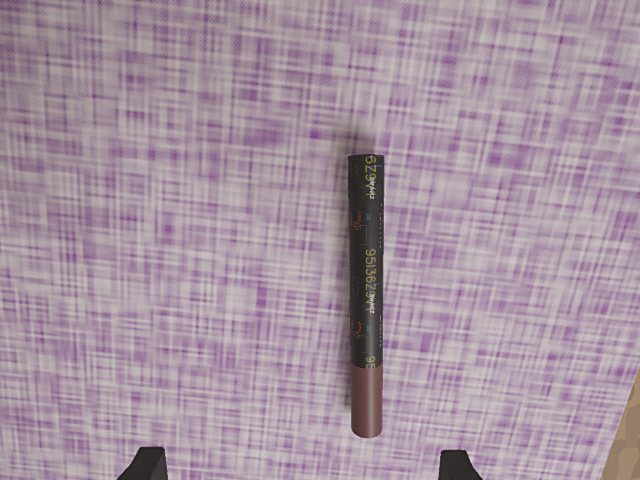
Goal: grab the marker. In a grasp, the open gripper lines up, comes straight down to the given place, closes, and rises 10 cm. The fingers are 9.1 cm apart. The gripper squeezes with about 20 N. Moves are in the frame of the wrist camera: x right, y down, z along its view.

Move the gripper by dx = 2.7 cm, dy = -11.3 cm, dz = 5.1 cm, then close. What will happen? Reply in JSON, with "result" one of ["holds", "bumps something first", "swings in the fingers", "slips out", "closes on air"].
{"result": "holds"}

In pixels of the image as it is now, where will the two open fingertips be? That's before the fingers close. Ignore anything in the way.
(266, 160) and (469, 161)
